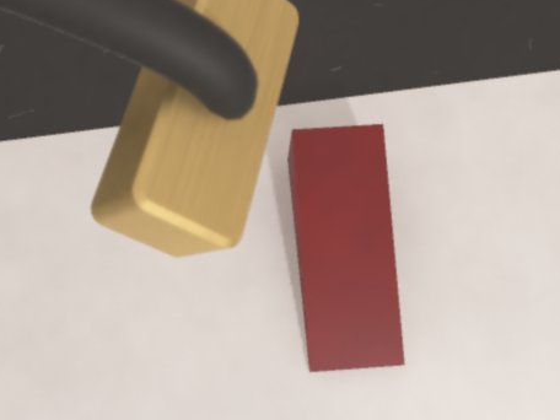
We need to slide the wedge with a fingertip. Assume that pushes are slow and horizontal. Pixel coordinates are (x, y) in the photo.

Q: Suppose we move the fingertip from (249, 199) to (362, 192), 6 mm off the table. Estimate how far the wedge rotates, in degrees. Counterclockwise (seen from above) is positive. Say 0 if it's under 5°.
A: -33
